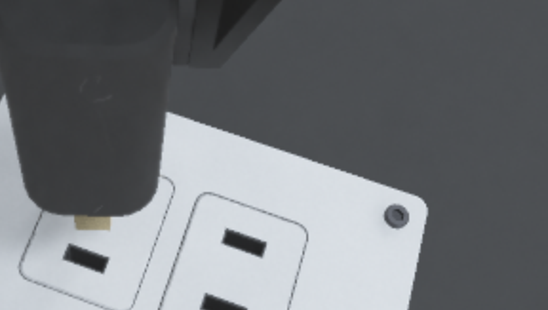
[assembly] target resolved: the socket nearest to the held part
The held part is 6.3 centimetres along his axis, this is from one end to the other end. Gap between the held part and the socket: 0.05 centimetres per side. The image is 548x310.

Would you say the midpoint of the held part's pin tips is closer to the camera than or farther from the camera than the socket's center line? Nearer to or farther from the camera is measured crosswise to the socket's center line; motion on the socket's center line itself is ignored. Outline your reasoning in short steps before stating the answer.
Leading end at (95,194), socket at (98,226)
Gap along the axis ≈ 2.5 mm
Pushed straight in, it lands at (95,199)
Its miss has a component of 27.5 px farther from the camera
Scale that way ≈ 5.18 px/mm
Offset = 27.5 / 5.18 = 5.3 mm
So: Farther
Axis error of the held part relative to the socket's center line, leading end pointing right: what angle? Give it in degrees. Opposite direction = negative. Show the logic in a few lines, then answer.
Leading end at (95,194)
50 mm back along its center line: (88,32)
If it were straight, that would be at (89,64)
The difference has a component of 0.0 px right
At about 7.7 px/mm, that's 0.0 / 7.7 = 0.0 mm
Its tail end leans asin(0.0 / 50) = 0° that way
So: 0
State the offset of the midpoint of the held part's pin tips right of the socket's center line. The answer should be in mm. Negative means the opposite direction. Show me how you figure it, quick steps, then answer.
Leading end at (95,194), socket at (98,226)
Gap along the axis ≈ 2.5 mm
Pushed straight in, it lands at (95,199)
Its miss has a component of 2.5 px left
Scale that way ≈ 5.42 px/mm
Offset = 2.5 / 5.42 = 0.5 mm
So: -0.5
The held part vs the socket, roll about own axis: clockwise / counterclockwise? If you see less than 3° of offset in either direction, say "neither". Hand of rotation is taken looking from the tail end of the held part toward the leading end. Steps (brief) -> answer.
Across its leading end, its midline runs from (77,194) to (112,195)
Matched to the socket, that would run from (79,189) to (111,200)
So it's rolled about 18° counterclockwise
So: Counterclockwise
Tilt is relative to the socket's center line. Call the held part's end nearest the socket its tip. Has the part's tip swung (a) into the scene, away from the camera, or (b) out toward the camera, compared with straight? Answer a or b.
b
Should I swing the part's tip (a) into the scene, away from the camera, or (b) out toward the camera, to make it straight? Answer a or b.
a
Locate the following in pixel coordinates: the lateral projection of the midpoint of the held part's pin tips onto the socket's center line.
(98,222)
